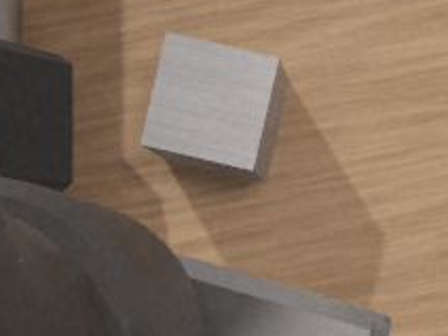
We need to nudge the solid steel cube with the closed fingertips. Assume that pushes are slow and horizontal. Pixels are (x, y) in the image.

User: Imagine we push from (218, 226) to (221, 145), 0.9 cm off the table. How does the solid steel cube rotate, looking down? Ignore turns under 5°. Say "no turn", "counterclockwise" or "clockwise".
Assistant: no turn
